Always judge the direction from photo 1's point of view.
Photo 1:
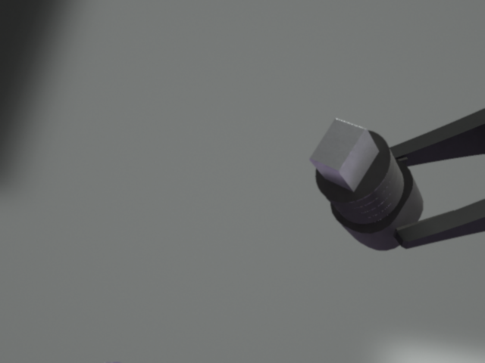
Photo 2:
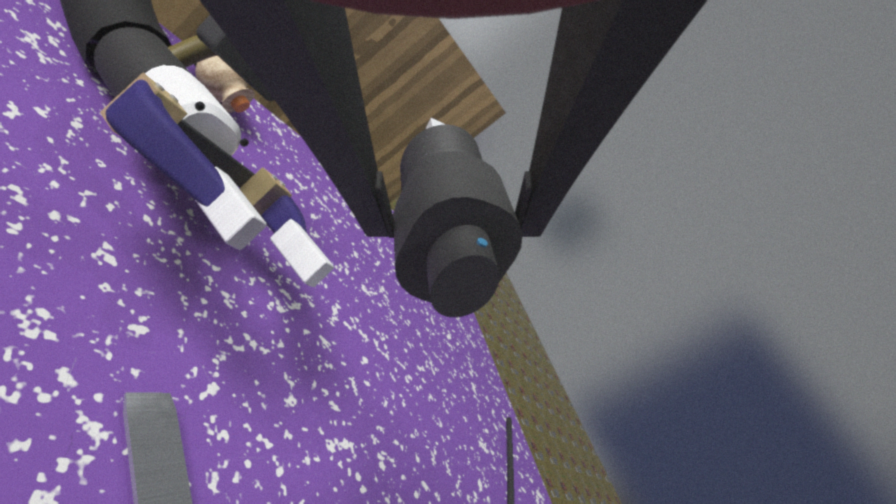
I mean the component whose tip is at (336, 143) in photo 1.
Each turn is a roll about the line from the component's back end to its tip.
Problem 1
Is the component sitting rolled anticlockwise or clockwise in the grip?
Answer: Anticlockwise
